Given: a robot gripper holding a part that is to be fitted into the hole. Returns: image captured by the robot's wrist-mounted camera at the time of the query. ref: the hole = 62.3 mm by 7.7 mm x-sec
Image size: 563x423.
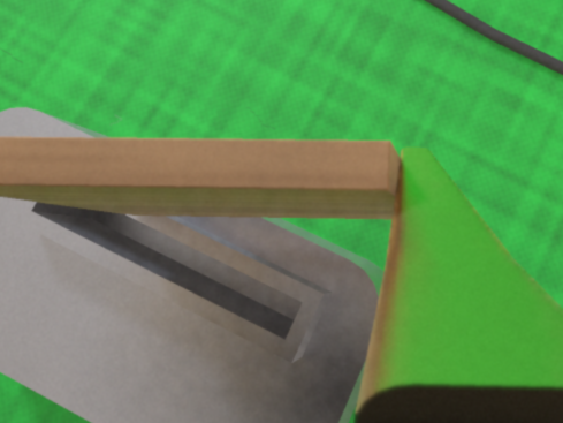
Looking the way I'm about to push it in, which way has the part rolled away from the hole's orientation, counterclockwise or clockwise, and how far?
Counterclockwise, 23°.
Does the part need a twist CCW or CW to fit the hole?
It needs a 23° twist CW.
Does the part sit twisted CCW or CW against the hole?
It sits twisted 23° CCW.
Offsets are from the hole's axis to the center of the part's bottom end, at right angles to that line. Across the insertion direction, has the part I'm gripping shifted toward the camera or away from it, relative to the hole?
It has shifted toward the camera.
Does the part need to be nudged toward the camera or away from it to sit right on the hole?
Away from it
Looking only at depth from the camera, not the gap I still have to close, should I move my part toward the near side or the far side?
Toward the far side.
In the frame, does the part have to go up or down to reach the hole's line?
It has to go down in the frame.
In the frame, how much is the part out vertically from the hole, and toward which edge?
14 mm, toward the top edge
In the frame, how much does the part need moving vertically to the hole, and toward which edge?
14 mm, toward the bottom edge
